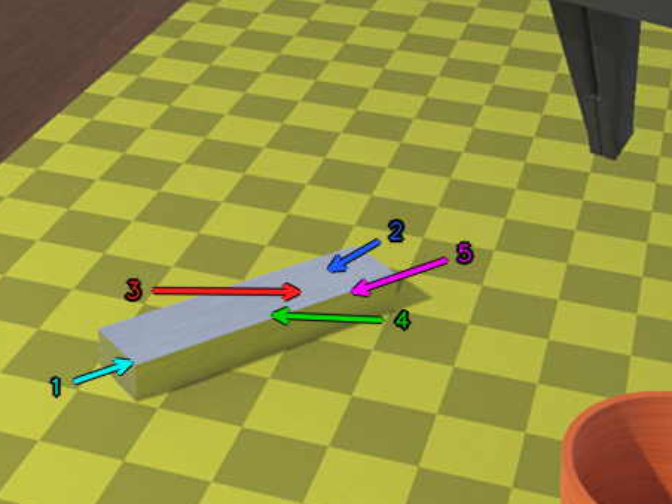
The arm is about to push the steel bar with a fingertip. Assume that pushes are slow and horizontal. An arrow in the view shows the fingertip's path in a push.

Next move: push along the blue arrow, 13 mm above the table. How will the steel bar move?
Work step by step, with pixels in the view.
The push goes from [377, 241] to [331, 268].
In the view, it goes mostly left.
The center of mass is at [253, 318]. Projected to the push's height, it's at [253, 313].
The push's line passes through the center of mass.
Pushing left, through the center of mass, slides it with almost no turn.
Answer: It slides along with almost no turn.
